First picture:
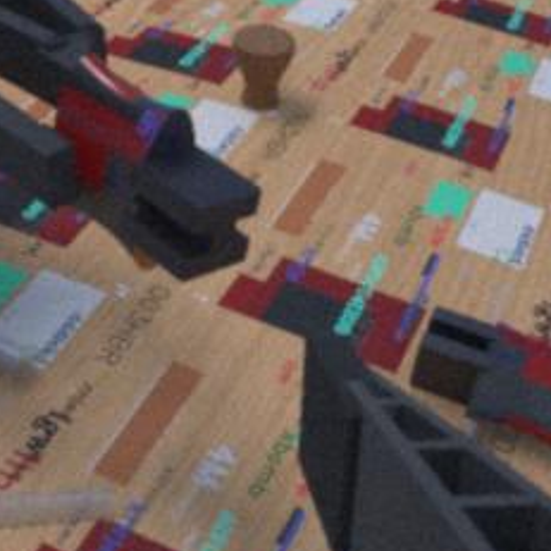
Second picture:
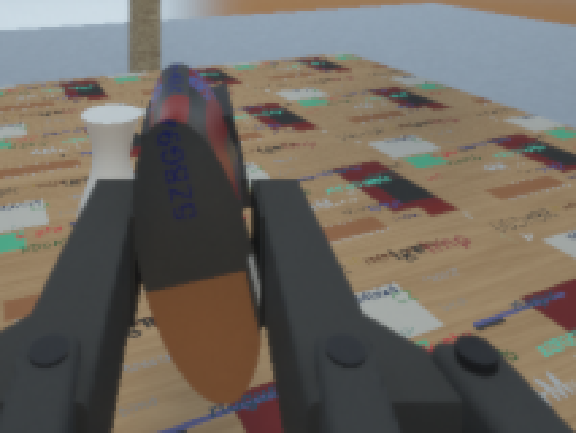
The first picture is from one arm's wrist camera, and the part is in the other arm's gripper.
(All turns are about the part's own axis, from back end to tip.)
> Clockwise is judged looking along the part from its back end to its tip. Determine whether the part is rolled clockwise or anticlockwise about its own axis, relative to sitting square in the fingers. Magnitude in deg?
Anticlockwise, 13 degrees
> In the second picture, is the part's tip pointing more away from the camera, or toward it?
Away
